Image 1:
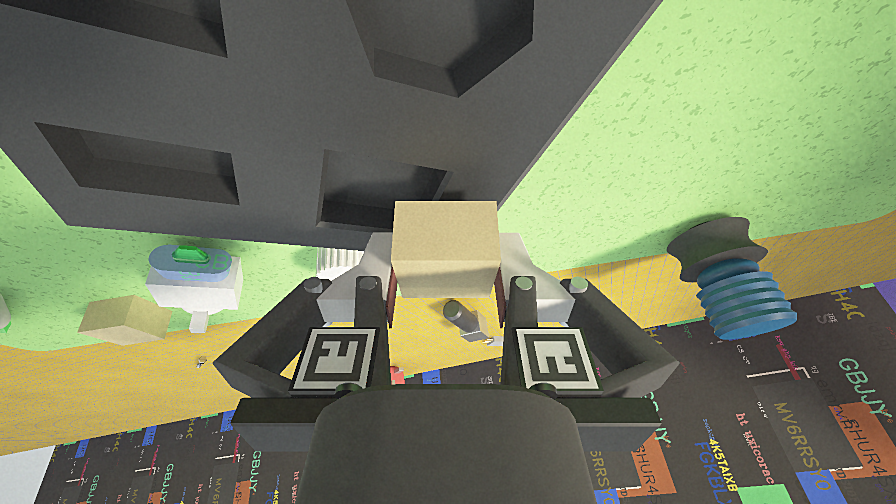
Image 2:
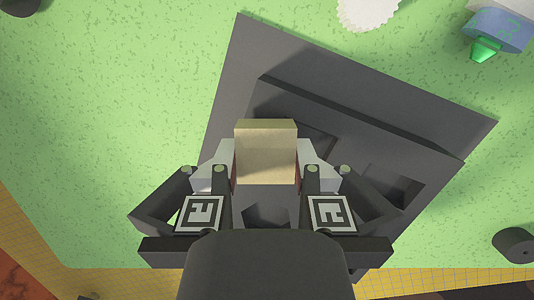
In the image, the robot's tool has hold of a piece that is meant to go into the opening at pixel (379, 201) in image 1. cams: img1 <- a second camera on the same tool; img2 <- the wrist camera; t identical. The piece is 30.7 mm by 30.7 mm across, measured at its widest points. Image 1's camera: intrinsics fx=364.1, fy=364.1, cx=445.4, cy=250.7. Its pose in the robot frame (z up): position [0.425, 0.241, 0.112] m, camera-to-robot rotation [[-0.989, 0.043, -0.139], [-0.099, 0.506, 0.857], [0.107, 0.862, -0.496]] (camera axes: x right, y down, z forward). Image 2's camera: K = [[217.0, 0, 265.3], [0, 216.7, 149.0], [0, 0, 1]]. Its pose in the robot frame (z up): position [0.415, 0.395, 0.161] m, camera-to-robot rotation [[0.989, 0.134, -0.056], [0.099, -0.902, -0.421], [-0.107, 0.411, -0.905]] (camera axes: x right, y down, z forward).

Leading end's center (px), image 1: [445, 226]
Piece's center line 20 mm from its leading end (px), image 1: [445, 281]
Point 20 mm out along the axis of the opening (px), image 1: [381, 254]
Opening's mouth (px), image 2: [300, 153]
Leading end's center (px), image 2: [265, 144]
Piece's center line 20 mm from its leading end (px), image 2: [265, 157]
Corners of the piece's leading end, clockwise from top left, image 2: [238, 118], [292, 118], [290, 167], [240, 167]
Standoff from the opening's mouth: 6.8 mm
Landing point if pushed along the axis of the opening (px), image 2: [266, 139]
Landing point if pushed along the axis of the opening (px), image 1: [443, 210]
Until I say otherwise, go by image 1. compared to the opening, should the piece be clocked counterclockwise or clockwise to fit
clockwise
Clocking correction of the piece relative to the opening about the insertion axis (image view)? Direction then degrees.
CW 21 deg
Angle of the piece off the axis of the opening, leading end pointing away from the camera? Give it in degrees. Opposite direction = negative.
-3
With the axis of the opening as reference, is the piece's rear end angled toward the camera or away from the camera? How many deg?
Away, 3°
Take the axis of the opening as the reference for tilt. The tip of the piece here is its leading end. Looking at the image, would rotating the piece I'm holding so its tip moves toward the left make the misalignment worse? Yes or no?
No
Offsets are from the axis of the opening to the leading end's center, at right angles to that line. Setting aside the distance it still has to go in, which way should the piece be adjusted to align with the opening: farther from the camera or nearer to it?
Nearer
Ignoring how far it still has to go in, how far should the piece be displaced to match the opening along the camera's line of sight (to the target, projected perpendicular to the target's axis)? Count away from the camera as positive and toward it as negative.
-7.7 mm
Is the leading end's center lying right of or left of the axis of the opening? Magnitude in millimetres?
Right, 21.3 mm
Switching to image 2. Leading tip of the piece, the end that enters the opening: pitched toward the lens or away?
Away
